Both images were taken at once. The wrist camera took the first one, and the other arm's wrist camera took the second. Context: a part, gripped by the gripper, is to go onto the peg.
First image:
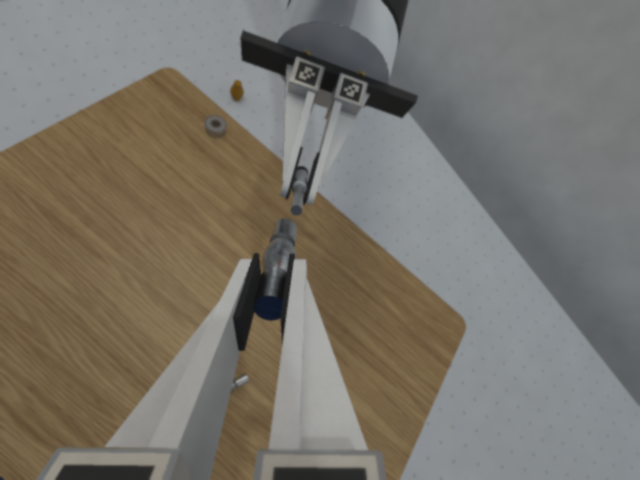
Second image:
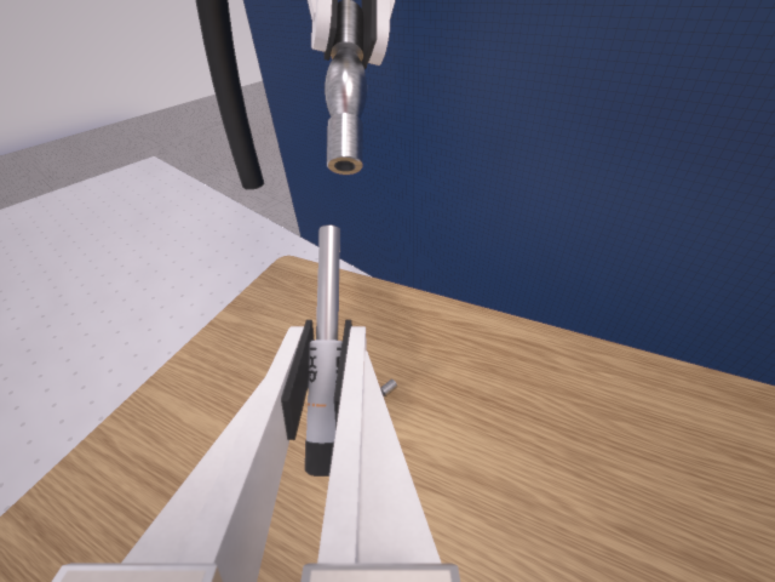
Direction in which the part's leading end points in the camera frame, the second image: [0.00, 0.98, -0.19]
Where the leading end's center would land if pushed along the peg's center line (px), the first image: (288, 210)
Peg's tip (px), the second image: (329, 229)
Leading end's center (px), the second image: (344, 166)
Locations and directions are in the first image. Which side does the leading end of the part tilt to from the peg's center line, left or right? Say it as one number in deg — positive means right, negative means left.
0
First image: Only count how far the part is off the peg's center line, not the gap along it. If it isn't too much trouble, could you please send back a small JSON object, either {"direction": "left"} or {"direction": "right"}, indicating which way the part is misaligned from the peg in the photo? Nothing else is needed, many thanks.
{"direction": "left"}
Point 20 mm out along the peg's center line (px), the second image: (331, 160)
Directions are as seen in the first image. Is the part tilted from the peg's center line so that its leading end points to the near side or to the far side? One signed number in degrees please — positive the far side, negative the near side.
0
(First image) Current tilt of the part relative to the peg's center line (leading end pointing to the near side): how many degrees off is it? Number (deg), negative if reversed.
0
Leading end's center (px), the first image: (285, 228)
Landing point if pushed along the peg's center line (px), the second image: (343, 230)
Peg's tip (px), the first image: (296, 210)
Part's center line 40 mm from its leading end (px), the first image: (273, 287)
